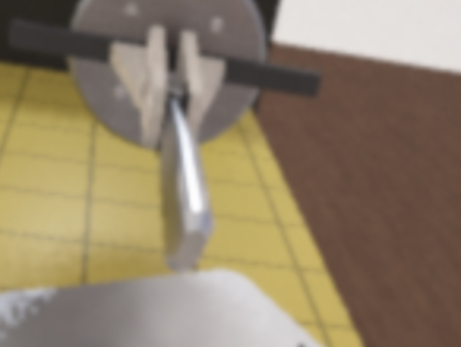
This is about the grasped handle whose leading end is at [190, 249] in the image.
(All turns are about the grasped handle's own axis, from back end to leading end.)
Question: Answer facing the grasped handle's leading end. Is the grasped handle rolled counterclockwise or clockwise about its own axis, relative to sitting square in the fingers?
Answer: Clockwise
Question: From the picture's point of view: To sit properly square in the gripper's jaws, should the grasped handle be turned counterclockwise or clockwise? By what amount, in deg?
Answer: Counterclockwise, 13.6°
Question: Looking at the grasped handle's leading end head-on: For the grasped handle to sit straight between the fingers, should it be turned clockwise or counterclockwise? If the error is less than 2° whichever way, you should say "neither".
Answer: Counterclockwise
